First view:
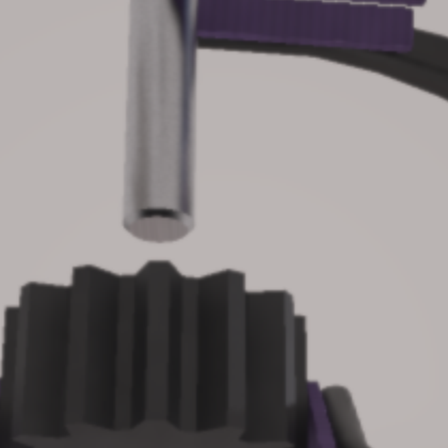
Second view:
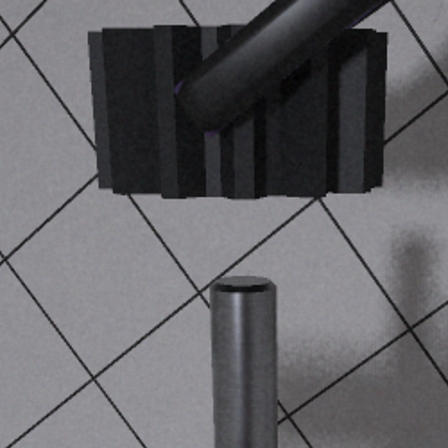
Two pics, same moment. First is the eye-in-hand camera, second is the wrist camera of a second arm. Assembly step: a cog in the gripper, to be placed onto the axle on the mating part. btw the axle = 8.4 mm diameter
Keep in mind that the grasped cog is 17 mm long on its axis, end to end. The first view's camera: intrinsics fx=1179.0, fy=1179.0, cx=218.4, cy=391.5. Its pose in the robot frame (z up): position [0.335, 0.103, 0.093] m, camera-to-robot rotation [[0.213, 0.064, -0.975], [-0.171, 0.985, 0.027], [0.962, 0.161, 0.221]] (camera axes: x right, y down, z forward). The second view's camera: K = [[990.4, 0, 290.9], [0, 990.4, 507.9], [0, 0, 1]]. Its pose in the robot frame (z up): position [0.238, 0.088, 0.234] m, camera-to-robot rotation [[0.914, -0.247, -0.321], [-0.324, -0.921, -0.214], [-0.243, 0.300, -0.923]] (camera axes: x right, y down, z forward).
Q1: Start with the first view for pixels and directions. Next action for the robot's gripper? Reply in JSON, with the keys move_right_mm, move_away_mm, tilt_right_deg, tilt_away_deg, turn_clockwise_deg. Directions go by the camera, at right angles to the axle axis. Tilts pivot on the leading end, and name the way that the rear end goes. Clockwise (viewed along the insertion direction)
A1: {"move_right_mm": 0.0, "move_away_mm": 0.0, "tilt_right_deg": 0, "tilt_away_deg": 0, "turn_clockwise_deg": 0}
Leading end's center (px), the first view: [156, 321]
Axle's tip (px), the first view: [158, 230]
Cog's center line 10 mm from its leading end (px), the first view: [154, 405]
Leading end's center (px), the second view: [241, 185]
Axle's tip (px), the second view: [243, 280]
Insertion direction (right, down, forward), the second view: [0.00, 0.92, 0.39]
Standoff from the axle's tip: 11 mm
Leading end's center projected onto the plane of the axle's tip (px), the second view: [243, 280]
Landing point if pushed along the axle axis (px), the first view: [158, 230]
